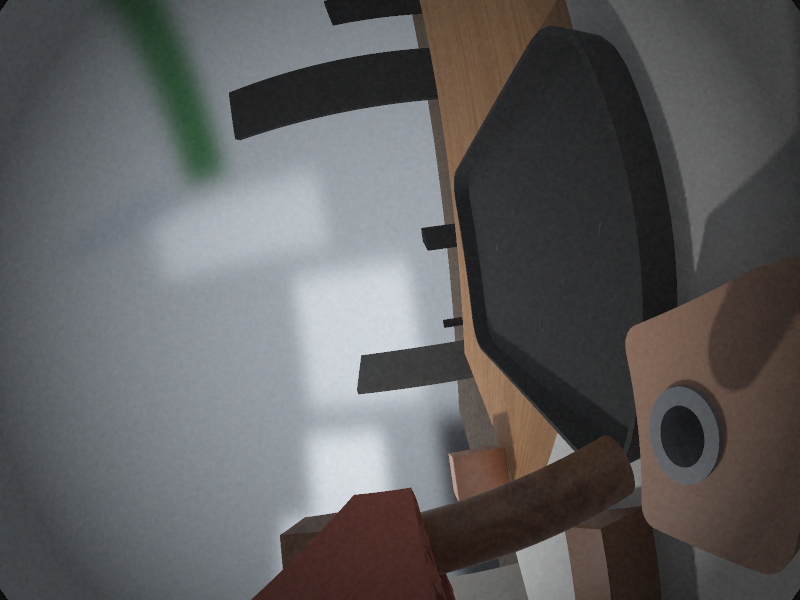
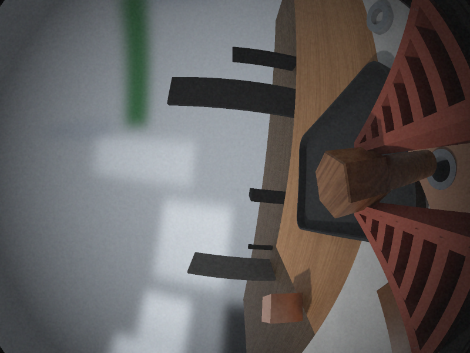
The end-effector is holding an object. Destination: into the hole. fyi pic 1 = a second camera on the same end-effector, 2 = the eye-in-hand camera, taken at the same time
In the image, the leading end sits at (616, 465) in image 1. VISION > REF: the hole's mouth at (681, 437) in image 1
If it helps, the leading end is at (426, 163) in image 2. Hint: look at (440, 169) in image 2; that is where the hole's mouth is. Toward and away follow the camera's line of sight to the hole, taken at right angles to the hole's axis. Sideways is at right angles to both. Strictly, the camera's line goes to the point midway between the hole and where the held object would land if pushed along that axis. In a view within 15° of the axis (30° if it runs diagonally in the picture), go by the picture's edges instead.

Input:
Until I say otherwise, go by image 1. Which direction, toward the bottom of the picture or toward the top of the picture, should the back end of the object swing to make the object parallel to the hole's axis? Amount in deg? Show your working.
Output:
Leading end at (616, 465)
30 mm back along its center line: (468, 532)
If it were straight, that would be at (462, 511)
The difference has a component of 22.3 px toward the bottom of the picture
At about 5.26 px/mm, that's 22.3 / 5.26 = 4.2 mm
Its back end leans asin(4.2 / 30) = 8° that way, so its leading end points toward the top of the picture
Answer: Up, 8 degrees

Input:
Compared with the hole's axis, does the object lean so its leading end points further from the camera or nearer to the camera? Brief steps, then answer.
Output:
If it were straight, the object would be seen about 58° from end-on
It's seen about 70° from end-on
Its back end leans 70 - 58 = 12° further from the camera, so its leading end points nearer to the camera
Answer: Nearer

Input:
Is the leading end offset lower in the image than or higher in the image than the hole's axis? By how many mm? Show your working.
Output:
Leading end at (616, 465), hole at (681, 437)
Gap along the axis ≈ 18.4 mm
Pushed straight in, it lands at (679, 433)
Its miss has a component of 3.8 px toward the top of the picture
Scale that way ≈ 4.36 px/mm
Offset = 3.8 / 4.36 = 0.9 mm
Answer: Higher, 0.9 mm
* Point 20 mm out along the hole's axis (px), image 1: (611, 472)
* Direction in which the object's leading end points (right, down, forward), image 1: [0.92, -0.38, -0.08]
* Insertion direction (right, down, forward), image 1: [0.99, -0.15, -0.02]
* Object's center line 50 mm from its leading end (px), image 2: (363, 178)
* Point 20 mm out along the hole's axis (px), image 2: (426, 163)
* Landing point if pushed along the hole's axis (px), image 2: (439, 168)
